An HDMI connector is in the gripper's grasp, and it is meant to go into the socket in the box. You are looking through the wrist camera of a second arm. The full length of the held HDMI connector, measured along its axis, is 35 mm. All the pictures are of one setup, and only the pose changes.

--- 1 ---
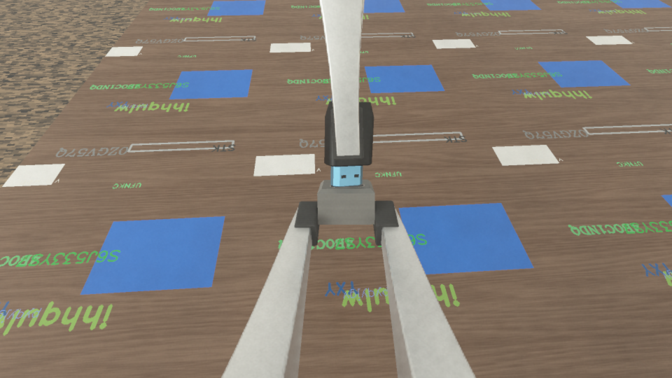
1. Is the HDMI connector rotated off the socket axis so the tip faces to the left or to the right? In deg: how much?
2° left
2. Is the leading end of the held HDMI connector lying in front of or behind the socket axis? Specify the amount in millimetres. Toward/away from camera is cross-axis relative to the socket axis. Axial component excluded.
6.4 mm in front
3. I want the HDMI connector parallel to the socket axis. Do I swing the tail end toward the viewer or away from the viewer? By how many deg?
1° toward
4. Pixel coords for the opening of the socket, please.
[347, 186]
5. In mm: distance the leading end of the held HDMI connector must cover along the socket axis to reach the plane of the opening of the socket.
1.9 mm

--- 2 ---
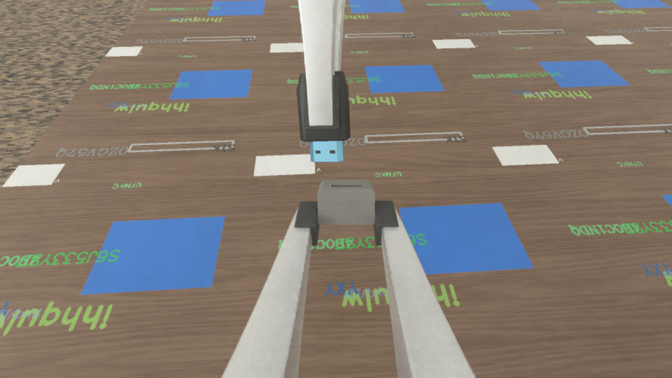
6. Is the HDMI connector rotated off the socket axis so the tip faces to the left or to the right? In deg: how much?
2° right
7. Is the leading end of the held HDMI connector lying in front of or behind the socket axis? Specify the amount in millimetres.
9.1 mm in front
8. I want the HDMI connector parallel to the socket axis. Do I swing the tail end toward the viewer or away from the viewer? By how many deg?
3° away
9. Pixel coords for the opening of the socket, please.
[347, 186]
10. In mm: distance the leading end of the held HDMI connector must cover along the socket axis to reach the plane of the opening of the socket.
12.8 mm

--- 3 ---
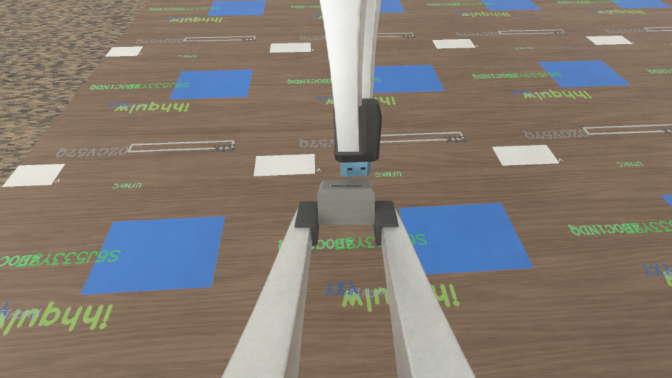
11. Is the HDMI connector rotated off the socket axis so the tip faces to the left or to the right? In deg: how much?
2° left
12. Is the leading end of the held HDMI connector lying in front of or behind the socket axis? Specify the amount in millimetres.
8.2 mm behind
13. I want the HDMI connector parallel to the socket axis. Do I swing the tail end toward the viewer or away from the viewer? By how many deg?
18° away
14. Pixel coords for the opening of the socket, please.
[347, 186]
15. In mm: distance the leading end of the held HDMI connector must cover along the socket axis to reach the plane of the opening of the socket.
3.6 mm
